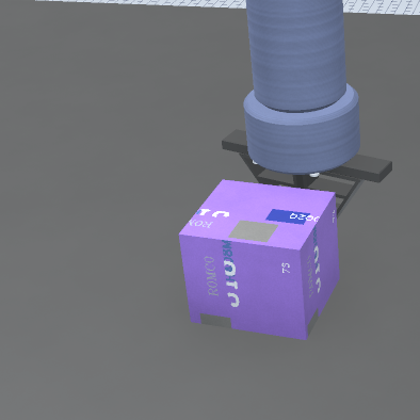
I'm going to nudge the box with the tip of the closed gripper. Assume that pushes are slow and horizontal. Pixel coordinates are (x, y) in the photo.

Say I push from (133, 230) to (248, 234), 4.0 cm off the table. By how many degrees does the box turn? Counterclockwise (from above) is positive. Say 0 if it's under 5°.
0
